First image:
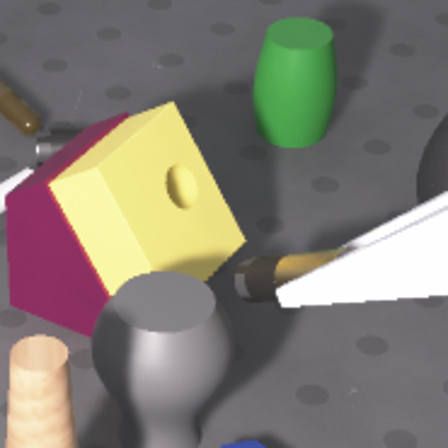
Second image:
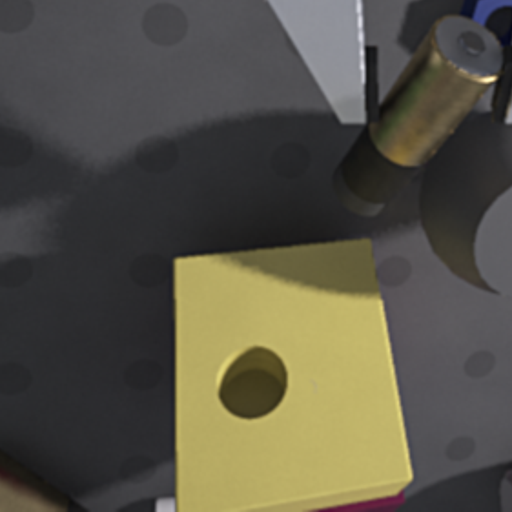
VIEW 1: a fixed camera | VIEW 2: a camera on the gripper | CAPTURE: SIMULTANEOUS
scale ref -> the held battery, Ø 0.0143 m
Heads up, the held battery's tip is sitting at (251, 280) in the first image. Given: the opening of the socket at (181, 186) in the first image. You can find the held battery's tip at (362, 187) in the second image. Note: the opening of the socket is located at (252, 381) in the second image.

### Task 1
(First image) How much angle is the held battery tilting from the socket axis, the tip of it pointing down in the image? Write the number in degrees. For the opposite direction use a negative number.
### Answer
-5
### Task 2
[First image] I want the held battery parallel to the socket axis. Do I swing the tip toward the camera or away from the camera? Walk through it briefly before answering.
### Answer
Tip at (251, 280)
20 mm back along its center line: (289, 277)
If it were straight, that would be at (299, 268)
The difference has a component of 9.7 px toward the camera
At about 1.99 px/mm, that's 9.7 / 1.99 = 4.9 mm
Its rear end leans asin(4.9 / 20) = 14° that way, so its tip points away from the camera
Final answer: Toward
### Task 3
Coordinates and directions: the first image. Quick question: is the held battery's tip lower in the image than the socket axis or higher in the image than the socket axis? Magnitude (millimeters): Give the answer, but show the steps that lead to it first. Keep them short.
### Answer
Tip at (251, 280), socket at (181, 186)
Gap along the axis ≈ 31.5 mm
Pushed straight in, it lands at (181, 298)
Its miss has a component of 107.6 px down in the image
Scale that way ≈ 2.96 px/mm
Offset = 107.6 / 2.96 = 36.4 mm
Final answer: 36.4 mm lower
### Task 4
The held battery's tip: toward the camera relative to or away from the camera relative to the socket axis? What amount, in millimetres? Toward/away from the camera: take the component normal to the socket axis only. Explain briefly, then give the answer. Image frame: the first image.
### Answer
The first image: tip at (251, 280), socket at (181, 186)
The second image: tip at (362, 187), socket at (252, 381)
Let g be the gap along the axis, d the offset away from the first image's camera, and s the offset downward in the first image
s ≈ 36.4 mm
In the first image it looks 13.1 mm out along the axis: 0.75 g + 0.66 d - 0.03 s = 13.1
In the second image it looks 24.5 mm across the axis (right is positive): -0.96 d + 0.29 s = 24.5
Solving: g = 31.7 mm, d = -14.5 mm
Final answer: 14.5 mm toward
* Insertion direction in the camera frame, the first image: [-0.67, 0.10, 0.74]
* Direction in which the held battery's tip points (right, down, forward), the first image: [-0.50, -0.05, 0.87]
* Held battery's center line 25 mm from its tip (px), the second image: (409, 125)
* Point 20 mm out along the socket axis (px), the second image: (252, 355)
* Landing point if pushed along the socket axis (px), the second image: (348, 246)
